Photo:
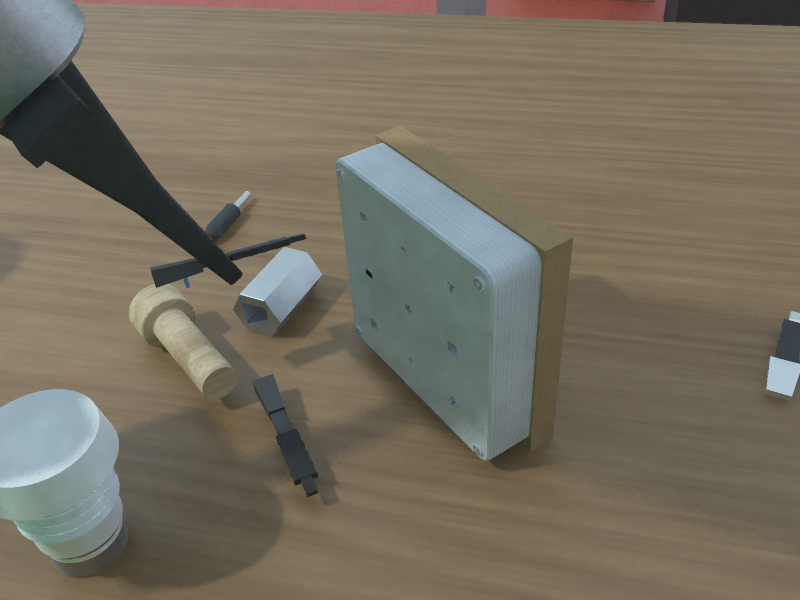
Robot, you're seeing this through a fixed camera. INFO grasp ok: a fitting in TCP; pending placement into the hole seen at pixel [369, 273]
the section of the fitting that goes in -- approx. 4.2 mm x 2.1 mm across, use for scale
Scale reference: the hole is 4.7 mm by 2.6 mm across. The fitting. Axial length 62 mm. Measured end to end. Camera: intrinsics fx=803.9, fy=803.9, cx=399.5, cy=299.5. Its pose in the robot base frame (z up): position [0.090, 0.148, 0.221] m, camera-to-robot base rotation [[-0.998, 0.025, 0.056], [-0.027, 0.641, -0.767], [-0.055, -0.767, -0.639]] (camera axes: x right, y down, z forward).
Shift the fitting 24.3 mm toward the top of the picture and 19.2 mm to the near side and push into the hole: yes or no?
No. That move goes the wrong way. Tilt the fitting's tail end 7° toward the bottom of the picture and 9° to the near side, pivoting on its tip. Twist it 26° clockwise, as seen from its tail end. Shift the fitting 24.3 mm toward the bottom of the picture and 19.2 mm to the near side. Then slide it straight in.
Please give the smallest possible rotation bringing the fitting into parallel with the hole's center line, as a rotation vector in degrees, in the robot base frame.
[0, 0, 11]
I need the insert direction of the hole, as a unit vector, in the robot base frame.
[-0.81, -0.58, 0.00]
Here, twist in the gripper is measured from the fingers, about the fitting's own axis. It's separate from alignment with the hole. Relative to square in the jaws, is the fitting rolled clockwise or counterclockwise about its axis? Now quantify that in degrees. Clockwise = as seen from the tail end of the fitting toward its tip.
Hard to tell from this view: somewhere between 2° clockwise and 44° counterclockwise. A closer look or another angle would help.
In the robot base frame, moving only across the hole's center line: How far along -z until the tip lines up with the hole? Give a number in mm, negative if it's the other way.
+6.8
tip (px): [304, 236]
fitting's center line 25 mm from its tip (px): [245, 252]
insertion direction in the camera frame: [0.83, -0.39, 0.40]
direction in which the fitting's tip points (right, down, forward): [0.92, -0.28, 0.27]
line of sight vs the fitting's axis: 80°
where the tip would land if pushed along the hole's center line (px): [328, 225]
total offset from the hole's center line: 31.0 mm
